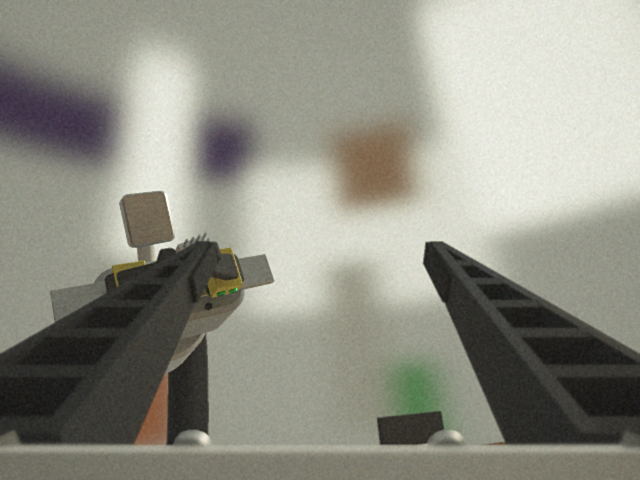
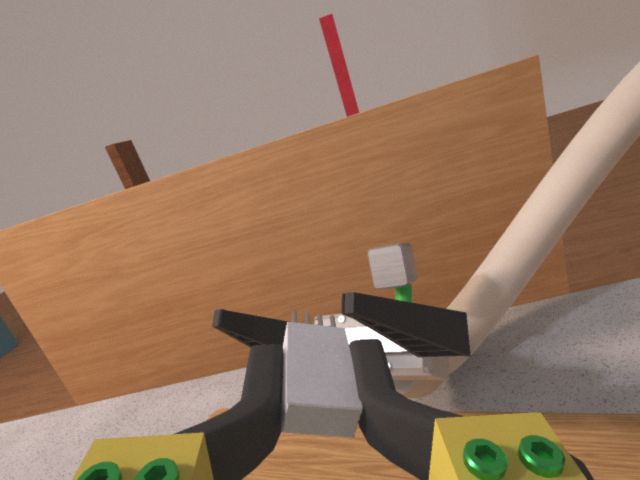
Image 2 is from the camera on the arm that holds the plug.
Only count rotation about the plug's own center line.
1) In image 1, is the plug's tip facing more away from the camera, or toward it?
Toward
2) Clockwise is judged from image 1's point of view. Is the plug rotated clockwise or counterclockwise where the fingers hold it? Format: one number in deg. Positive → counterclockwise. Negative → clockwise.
12
